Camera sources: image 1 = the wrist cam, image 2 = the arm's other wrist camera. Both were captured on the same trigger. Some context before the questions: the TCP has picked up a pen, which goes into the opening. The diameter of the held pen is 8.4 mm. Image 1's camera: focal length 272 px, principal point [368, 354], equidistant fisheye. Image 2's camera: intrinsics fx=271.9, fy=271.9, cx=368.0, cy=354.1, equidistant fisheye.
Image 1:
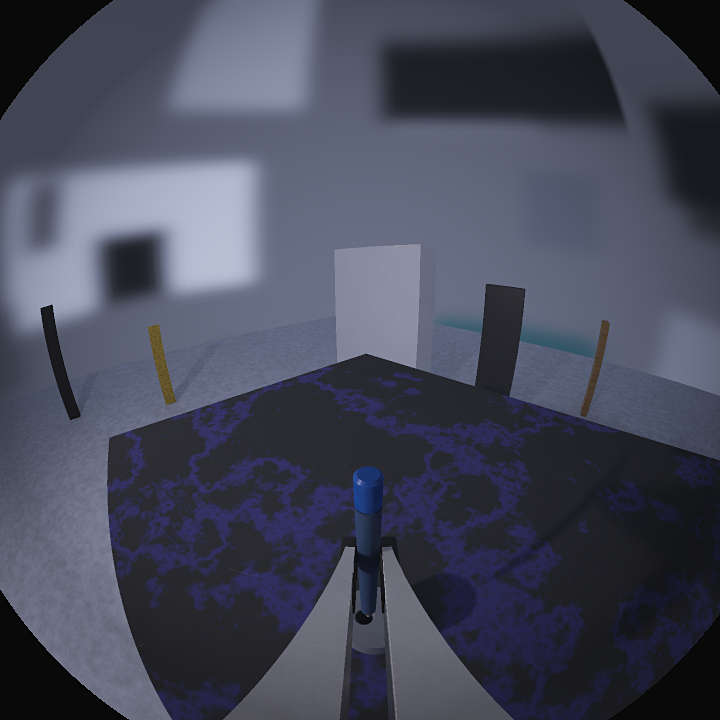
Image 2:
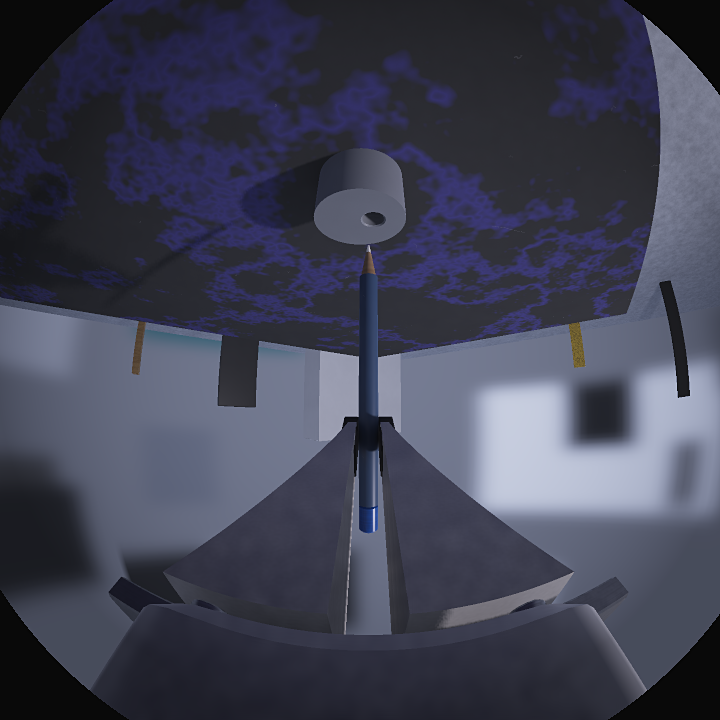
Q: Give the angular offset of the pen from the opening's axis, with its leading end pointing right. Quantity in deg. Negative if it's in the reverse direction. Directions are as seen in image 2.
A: 0.0
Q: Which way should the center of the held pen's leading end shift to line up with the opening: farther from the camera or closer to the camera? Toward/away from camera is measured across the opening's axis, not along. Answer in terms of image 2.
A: Farther
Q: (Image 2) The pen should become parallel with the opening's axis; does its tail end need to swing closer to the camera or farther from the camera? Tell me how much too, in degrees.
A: 0.0 degrees
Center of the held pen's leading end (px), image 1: [368, 616]
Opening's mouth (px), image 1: [364, 616]
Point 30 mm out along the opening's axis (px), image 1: [363, 604]
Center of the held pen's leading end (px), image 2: [368, 245]
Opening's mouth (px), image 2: [373, 219]
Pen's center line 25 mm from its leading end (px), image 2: [368, 289]
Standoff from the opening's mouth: 22 mm
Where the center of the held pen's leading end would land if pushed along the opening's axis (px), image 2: [368, 212]
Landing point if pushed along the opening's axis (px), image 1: [368, 624]
